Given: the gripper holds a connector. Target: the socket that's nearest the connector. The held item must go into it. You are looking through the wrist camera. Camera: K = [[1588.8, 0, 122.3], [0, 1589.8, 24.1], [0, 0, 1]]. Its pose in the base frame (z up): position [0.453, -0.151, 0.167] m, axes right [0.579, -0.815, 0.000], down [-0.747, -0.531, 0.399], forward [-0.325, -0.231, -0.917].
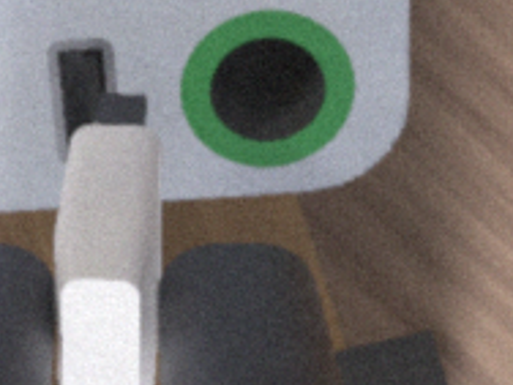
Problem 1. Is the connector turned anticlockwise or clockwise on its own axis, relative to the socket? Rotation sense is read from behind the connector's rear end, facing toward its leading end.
Clockwise

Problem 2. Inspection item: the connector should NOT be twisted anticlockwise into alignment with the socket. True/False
False

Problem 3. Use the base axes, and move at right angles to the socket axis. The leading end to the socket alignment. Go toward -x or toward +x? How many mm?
-x, 2 mm

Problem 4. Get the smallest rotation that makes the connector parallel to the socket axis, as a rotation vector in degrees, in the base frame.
[2, 2, 0]

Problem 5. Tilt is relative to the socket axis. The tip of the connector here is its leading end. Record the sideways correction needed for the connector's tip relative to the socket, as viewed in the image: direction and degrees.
Left, 3°

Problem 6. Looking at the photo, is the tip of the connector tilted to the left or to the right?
To the right.

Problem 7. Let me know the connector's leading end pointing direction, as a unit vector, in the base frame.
[0.04, -0.04, -1.00]

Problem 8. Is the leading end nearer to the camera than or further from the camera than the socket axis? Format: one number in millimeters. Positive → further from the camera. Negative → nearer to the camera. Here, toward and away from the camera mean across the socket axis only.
0

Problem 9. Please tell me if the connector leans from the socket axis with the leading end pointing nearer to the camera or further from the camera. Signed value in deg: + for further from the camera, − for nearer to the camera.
-1

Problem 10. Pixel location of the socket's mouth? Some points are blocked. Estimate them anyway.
[85, 102]

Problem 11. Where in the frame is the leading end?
[123, 147]

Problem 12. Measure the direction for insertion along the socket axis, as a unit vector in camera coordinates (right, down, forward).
[0.00, -0.40, 0.92]

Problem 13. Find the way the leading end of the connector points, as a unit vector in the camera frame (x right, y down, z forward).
[0.05, -0.41, 0.91]

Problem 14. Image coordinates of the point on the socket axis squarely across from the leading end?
[83, 141]

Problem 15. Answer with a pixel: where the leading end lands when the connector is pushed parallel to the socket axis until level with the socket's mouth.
[123, 108]

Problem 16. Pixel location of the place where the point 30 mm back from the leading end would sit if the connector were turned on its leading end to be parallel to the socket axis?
[123, 321]
